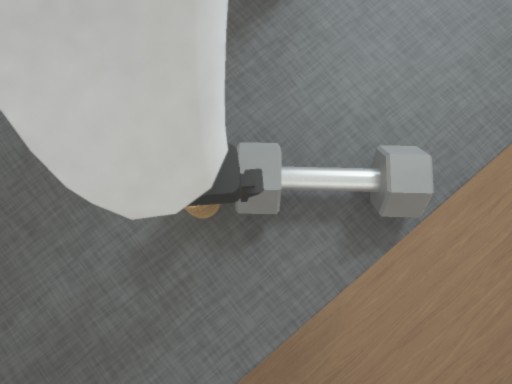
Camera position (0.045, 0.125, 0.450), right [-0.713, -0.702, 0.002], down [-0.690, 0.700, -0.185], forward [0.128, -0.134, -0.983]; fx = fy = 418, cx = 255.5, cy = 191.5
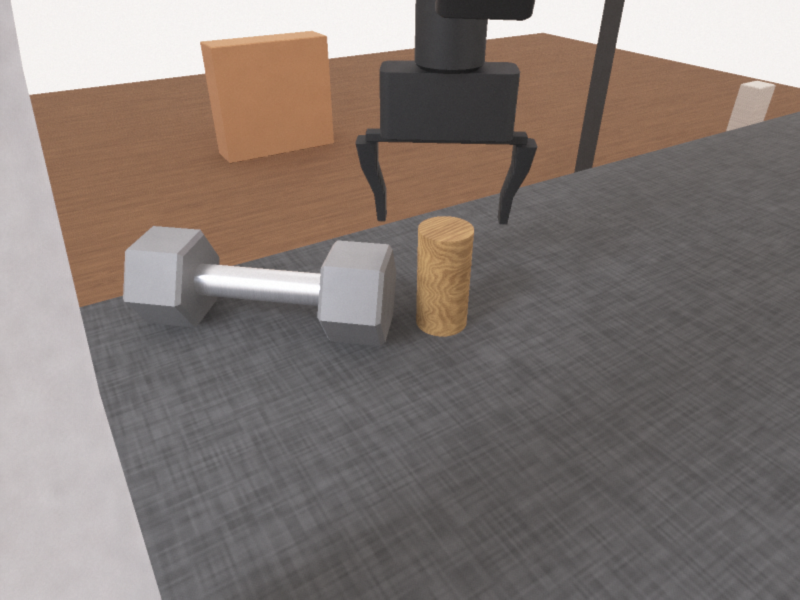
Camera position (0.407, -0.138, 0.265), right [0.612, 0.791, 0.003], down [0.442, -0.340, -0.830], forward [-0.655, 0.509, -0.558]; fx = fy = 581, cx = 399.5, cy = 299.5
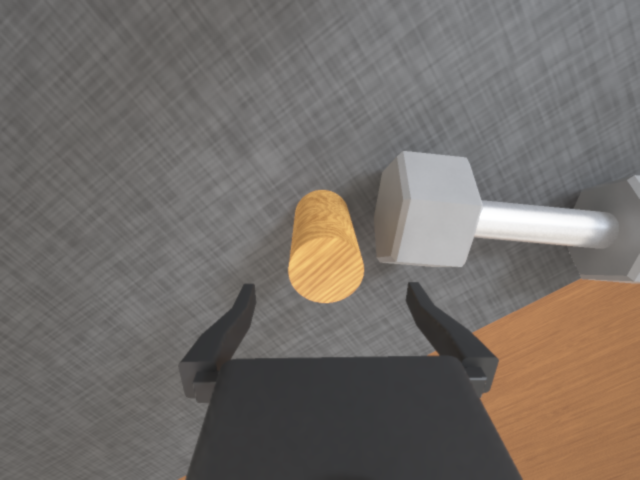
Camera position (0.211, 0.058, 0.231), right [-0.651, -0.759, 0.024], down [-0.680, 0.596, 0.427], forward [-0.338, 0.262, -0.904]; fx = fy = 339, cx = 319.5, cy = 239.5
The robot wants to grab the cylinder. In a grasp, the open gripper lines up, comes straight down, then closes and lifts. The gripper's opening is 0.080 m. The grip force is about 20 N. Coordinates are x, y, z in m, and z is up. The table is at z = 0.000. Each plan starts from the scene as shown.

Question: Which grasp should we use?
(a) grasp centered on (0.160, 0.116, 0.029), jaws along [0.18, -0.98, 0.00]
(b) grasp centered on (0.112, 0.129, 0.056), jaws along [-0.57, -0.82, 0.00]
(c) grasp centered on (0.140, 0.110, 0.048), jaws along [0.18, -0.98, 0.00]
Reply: (c)

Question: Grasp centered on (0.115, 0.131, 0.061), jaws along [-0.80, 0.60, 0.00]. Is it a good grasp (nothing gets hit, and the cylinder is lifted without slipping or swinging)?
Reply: No.

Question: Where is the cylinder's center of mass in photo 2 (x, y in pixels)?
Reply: (443, 277)

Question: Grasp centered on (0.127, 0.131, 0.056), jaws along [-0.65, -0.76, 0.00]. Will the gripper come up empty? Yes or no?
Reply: Yes

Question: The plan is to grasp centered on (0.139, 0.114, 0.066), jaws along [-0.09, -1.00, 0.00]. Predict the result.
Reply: It's held firmly, and lifts cleanly.
